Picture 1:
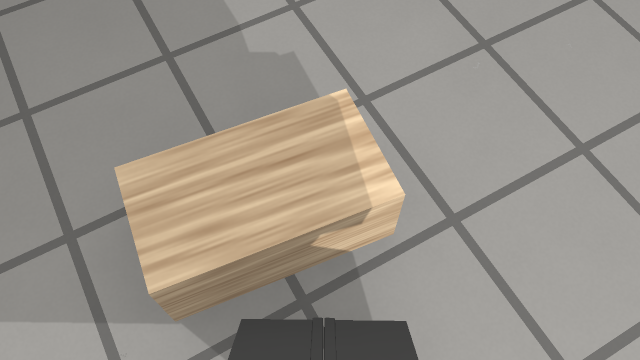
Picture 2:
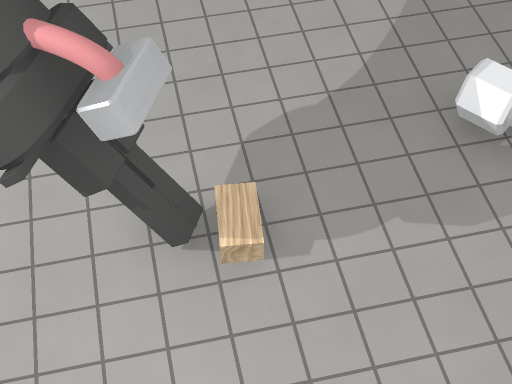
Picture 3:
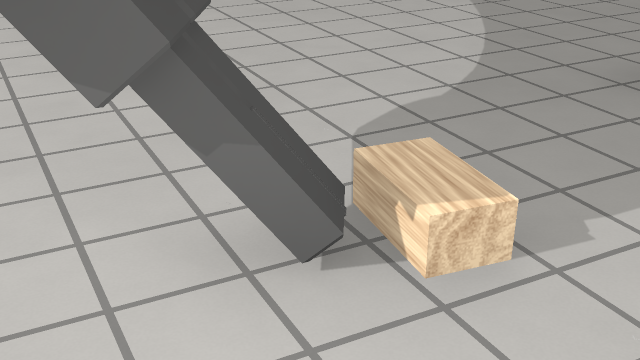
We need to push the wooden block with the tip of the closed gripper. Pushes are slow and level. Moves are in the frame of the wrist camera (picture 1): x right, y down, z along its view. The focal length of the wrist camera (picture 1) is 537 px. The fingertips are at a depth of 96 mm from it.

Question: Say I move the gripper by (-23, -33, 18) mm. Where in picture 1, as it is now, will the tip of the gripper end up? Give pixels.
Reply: (212, 168)

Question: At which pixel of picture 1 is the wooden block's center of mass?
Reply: (262, 202)

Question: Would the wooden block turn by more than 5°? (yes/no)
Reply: yes
